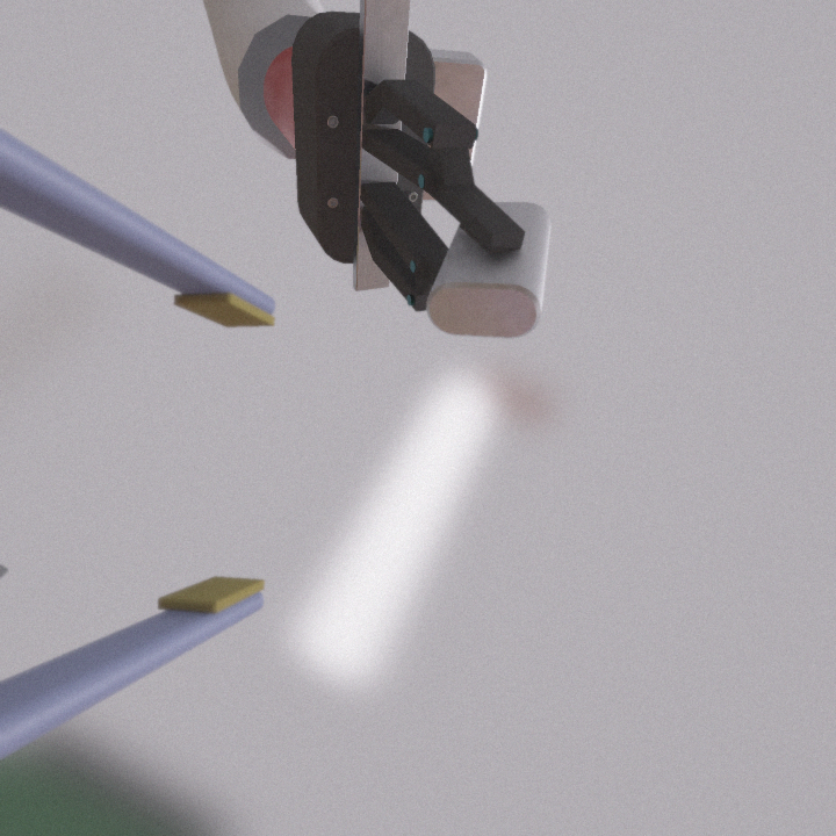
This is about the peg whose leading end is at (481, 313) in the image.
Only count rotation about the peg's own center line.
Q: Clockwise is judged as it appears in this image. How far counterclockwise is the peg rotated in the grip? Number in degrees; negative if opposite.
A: 10

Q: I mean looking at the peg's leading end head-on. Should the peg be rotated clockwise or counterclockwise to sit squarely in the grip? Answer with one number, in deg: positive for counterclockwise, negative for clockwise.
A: -10

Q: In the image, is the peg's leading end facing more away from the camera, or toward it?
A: Toward
